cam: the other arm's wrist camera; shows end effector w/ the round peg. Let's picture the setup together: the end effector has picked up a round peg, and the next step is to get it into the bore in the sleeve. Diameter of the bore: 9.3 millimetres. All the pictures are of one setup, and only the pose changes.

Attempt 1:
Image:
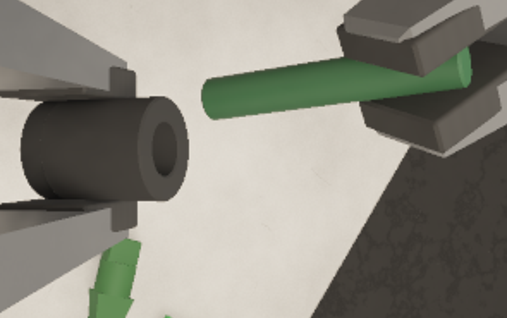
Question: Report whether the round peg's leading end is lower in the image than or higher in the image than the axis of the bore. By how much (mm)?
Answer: 8.3 mm higher
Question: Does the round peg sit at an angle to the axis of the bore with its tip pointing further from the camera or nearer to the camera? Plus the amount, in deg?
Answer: 4° further
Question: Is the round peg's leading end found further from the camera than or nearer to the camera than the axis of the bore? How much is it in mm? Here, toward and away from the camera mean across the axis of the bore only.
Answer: 5.4 mm further

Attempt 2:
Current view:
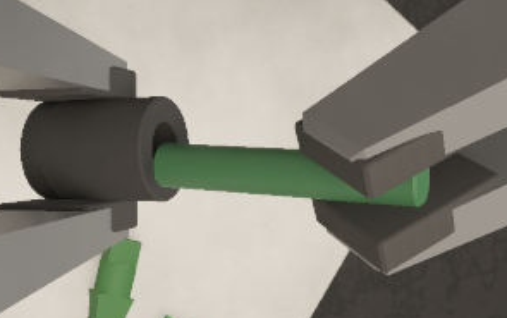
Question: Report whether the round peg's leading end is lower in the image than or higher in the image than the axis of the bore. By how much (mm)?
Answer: 2.7 mm lower
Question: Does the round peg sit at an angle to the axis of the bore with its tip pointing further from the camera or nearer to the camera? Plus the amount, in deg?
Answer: 4° further
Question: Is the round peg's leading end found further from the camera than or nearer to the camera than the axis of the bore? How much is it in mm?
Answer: 3.9 mm nearer

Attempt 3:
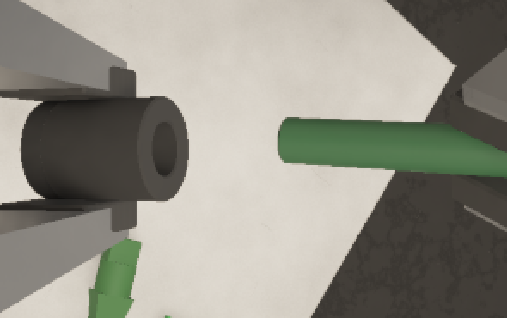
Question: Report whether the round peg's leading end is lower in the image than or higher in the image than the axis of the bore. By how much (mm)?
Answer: 1.3 mm higher
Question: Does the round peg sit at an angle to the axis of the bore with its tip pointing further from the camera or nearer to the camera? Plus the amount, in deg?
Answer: 3° nearer
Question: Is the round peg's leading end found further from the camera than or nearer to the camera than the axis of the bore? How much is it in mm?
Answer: 0.7 mm nearer

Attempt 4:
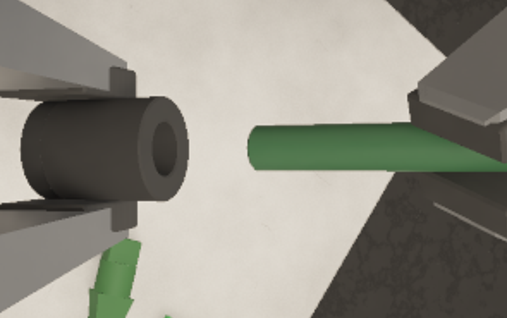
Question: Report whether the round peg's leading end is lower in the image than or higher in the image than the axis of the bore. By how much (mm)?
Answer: 0.0 mm
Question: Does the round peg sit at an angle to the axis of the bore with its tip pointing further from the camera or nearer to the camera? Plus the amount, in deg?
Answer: 0°
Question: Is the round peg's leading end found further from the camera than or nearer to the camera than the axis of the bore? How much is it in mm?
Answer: 0.0 mm

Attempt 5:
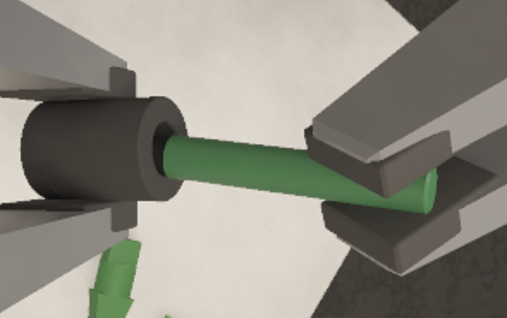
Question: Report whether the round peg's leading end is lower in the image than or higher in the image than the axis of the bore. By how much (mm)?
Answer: 1.2 mm lower
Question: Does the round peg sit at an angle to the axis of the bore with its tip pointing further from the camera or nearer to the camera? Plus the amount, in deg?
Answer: 1° nearer
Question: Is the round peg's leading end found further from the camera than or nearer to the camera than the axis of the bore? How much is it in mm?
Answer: 1.5 mm nearer

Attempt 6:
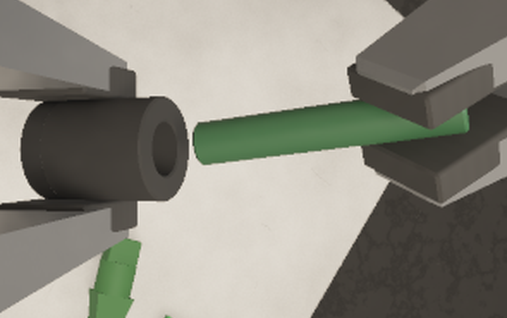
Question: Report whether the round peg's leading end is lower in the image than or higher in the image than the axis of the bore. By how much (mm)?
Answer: 0.8 mm higher
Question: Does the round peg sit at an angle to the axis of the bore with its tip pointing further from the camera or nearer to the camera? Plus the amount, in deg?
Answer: 6° nearer
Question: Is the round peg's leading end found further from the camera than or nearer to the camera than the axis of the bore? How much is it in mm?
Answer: 1.1 mm further

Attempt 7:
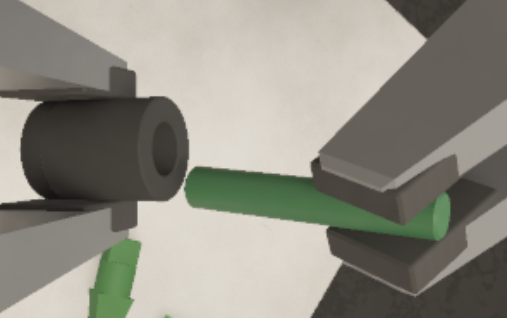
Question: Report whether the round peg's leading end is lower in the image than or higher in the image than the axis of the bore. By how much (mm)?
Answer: 6.5 mm lower
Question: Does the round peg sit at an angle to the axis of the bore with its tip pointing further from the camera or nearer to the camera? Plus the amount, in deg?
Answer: 6° further
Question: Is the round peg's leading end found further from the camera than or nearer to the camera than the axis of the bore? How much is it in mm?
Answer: 4.1 mm further
